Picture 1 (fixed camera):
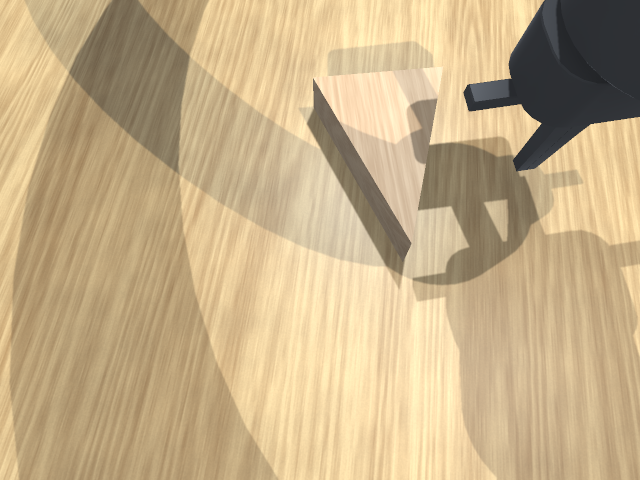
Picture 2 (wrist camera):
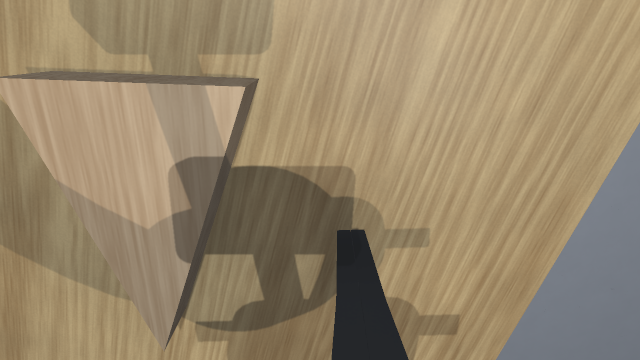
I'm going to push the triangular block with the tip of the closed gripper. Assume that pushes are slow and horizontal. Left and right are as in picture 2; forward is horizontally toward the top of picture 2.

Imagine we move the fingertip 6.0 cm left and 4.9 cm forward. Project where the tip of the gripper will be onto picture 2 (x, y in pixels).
(173, 105)

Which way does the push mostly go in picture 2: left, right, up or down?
left

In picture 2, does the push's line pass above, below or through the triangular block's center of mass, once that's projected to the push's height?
Above it

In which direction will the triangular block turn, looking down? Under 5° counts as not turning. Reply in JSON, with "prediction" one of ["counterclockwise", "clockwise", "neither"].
{"prediction": "counterclockwise"}
